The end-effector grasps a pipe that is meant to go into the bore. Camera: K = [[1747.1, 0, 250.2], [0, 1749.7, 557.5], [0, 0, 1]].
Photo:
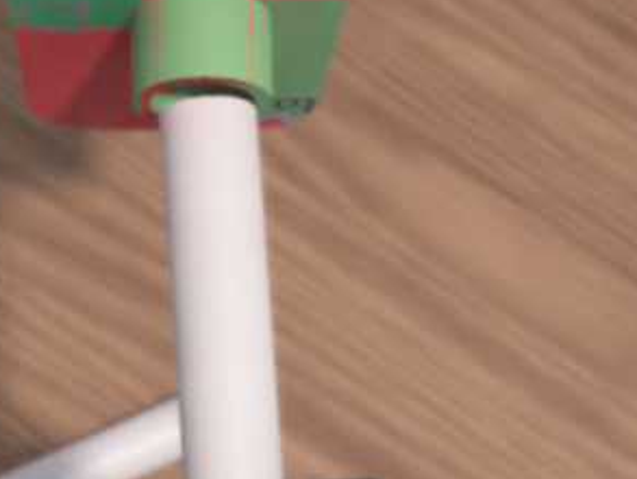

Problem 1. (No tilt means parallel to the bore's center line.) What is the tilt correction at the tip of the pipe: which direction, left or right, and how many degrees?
Right, 3°

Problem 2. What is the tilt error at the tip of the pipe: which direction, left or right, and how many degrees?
Left, 3°

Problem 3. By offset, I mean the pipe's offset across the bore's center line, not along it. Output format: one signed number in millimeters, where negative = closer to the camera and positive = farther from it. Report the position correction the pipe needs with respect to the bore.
3.8
